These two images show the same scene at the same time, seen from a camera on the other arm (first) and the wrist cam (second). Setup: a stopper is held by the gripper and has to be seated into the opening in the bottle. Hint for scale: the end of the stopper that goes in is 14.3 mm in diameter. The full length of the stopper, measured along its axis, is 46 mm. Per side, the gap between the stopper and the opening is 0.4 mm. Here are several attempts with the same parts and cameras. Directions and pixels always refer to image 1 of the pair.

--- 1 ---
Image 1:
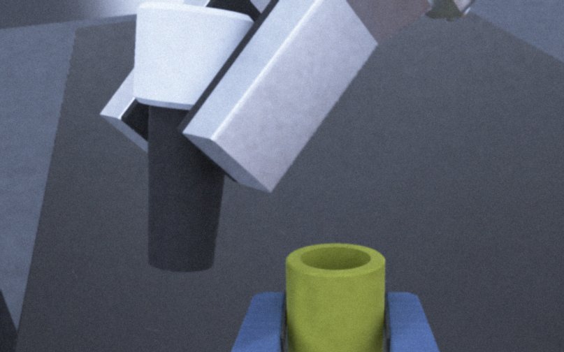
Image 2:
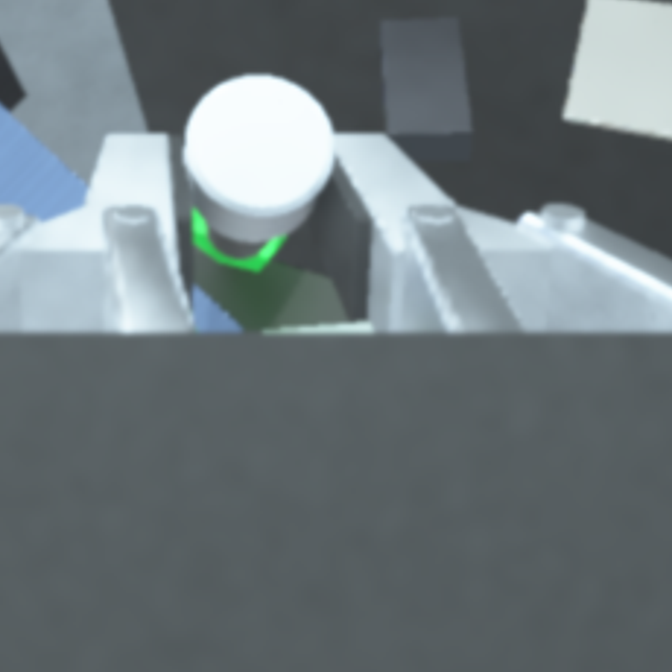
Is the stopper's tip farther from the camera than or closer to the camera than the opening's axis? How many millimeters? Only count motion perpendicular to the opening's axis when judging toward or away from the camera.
12.4 mm closer
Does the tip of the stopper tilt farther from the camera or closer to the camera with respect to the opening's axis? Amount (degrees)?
2.6 deg closer
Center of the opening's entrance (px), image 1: x=335, y=257

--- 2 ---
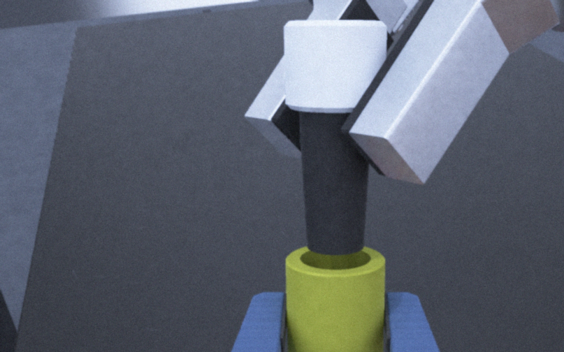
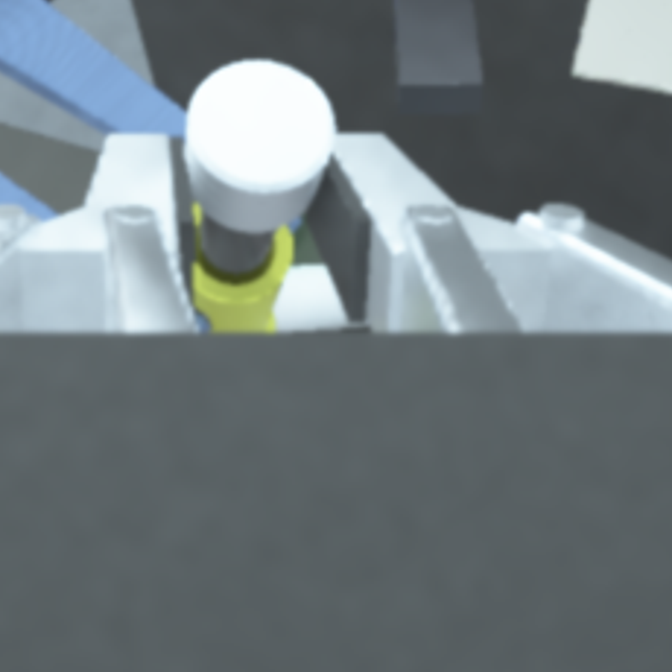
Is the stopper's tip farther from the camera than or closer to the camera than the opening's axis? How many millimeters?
0.0 mm
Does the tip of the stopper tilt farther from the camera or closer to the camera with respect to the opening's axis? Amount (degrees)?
0.0 deg
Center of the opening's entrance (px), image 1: x=335, y=257

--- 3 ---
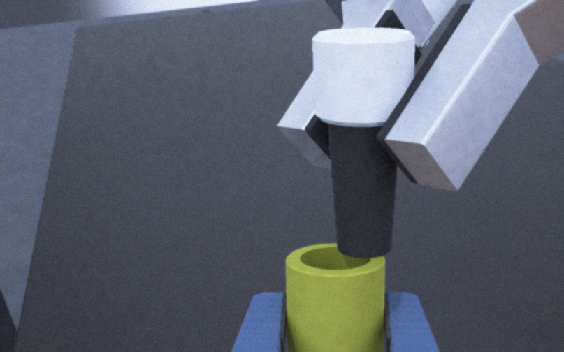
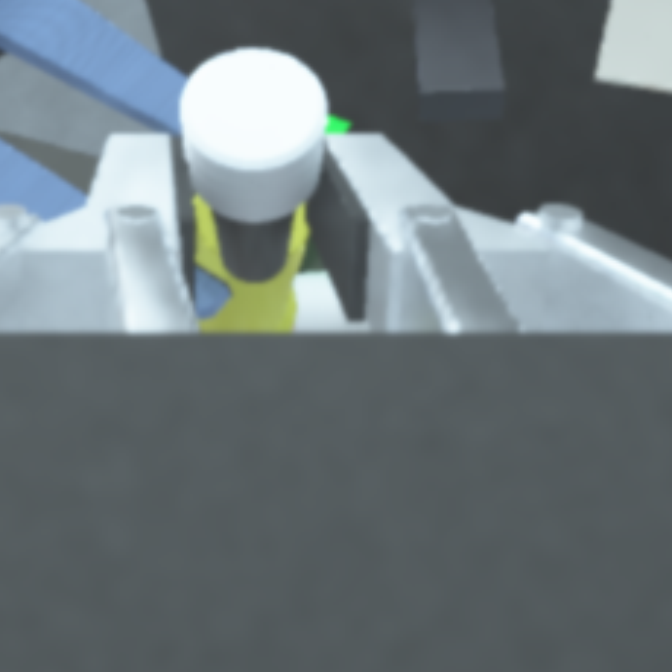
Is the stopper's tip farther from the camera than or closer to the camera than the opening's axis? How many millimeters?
5.3 mm farther
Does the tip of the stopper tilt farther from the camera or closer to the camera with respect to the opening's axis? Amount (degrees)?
6.1 deg farther
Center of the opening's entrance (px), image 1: x=335, y=257
